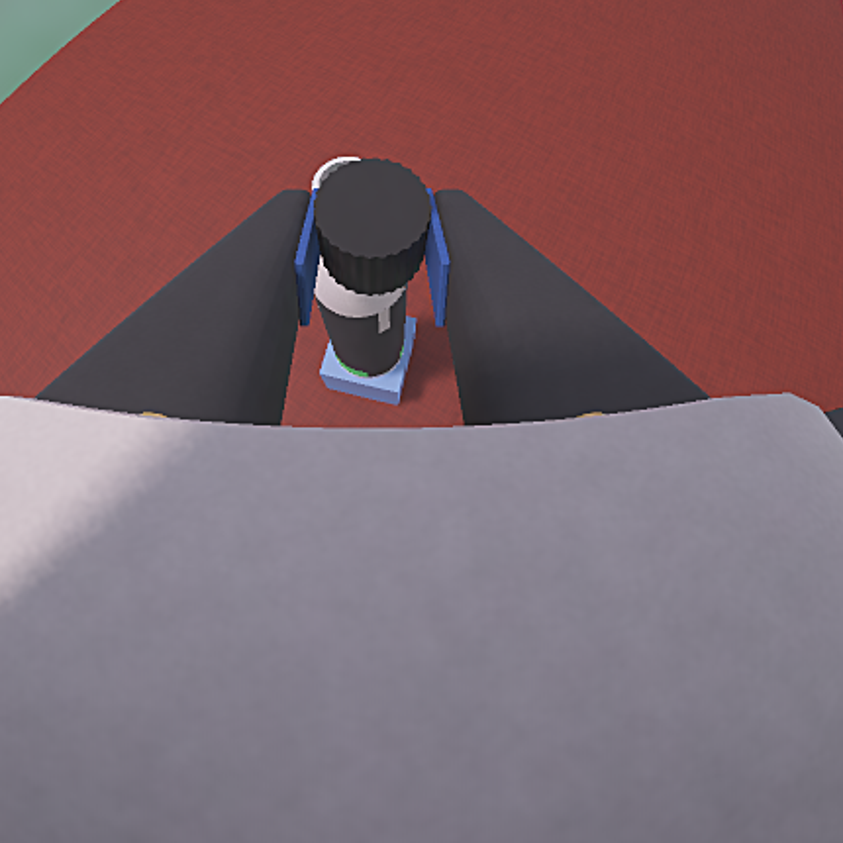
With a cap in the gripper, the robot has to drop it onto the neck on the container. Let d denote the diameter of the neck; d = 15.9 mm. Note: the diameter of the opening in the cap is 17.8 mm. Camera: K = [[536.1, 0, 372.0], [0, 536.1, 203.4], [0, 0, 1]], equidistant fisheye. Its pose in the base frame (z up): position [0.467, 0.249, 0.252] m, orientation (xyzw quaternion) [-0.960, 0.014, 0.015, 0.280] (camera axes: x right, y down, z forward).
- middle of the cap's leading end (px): (372, 248)
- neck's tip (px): (346, 183)
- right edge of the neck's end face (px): (380, 179)
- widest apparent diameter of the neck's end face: 69 px
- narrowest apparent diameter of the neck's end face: 57 px
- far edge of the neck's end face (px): (343, 156)
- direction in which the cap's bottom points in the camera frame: [0.00, 0.54, 0.84]
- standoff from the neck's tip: 1.8 mm
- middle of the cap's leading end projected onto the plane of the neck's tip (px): (372, 252)
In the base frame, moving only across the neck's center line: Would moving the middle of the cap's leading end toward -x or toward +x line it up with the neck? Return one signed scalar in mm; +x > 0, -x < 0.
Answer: -5.7
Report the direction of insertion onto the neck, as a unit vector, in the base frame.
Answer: [0.00, 0.00, -1.00]
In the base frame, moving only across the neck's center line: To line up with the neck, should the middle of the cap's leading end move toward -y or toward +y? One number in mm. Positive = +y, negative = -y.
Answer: 17.8
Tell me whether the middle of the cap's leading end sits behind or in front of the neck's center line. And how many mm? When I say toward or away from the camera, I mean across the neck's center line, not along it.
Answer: 18.2 mm in front
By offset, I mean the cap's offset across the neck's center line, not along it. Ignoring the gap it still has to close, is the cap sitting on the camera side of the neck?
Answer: Yes
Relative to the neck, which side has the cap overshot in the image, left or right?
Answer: Right
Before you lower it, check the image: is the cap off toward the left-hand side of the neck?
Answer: No
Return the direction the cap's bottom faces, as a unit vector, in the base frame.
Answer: [-0.04, 0.00, -1.00]
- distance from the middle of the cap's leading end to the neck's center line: 18.7 mm
